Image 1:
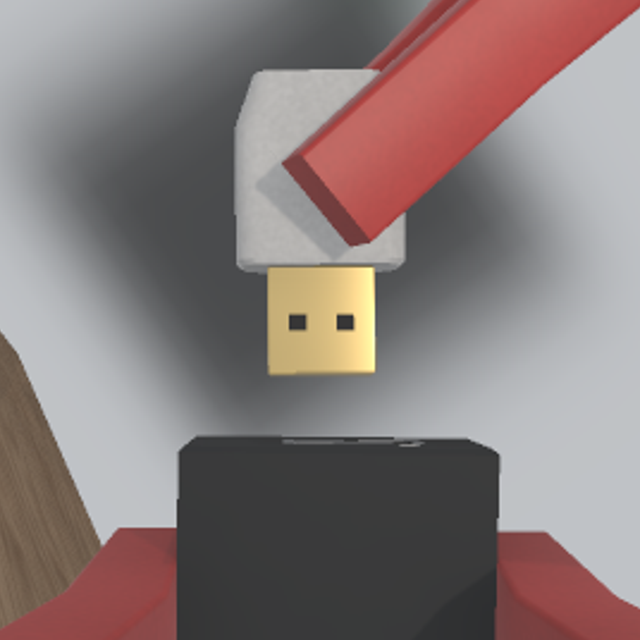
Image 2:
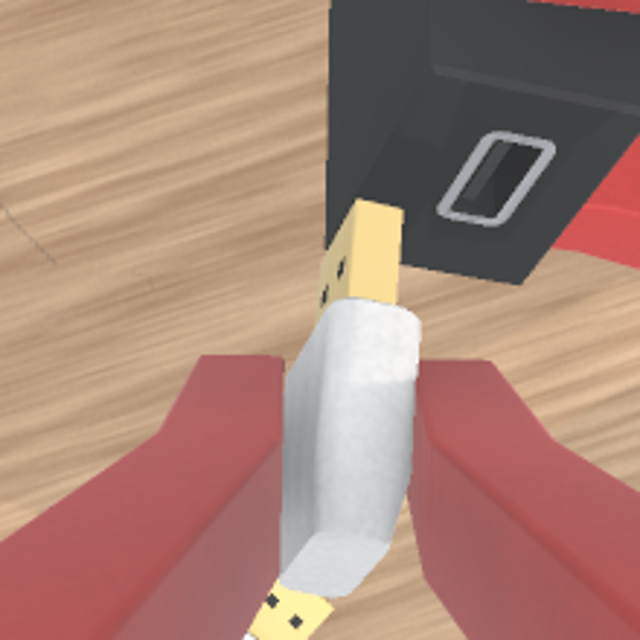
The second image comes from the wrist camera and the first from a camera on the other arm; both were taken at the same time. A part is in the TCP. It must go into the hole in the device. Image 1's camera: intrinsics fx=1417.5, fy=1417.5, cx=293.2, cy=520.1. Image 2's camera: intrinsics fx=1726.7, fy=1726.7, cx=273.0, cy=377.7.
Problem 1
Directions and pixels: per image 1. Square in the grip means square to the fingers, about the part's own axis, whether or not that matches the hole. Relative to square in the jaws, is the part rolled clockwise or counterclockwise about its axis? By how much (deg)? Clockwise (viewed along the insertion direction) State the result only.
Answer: Clockwise, 14.5 degrees
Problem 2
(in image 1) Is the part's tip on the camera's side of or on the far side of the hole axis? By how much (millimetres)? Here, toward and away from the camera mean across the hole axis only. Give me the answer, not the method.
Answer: Far side, 12 mm
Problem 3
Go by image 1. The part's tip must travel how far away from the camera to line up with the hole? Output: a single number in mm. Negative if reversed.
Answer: -12
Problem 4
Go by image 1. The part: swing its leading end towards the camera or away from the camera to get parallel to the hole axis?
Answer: Away
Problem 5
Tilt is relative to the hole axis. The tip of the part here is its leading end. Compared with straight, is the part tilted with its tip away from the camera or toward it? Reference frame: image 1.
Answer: It's tilted with its tip toward the camera.
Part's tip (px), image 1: x=321, y=375
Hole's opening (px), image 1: x=353, y=442
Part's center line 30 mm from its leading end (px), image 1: x=318, y=105
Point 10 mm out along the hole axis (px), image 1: x=354, y=346
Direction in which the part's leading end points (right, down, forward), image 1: [0.01, 1.00, 0.05]
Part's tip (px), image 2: x=360, y=235
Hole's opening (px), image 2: x=495, y=180
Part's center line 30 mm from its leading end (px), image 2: x=335, y=531
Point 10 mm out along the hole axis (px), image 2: x=498, y=269
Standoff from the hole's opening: 7 mm
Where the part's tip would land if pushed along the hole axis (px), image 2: x=361, y=175
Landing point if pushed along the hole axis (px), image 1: x=320, y=436
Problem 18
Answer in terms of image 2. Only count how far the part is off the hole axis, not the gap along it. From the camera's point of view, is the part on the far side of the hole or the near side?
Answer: The near side
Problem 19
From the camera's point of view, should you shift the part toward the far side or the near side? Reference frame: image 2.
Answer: The far side
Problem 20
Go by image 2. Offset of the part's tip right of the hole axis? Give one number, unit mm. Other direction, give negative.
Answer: -13
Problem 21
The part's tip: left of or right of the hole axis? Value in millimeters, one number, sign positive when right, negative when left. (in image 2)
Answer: -13
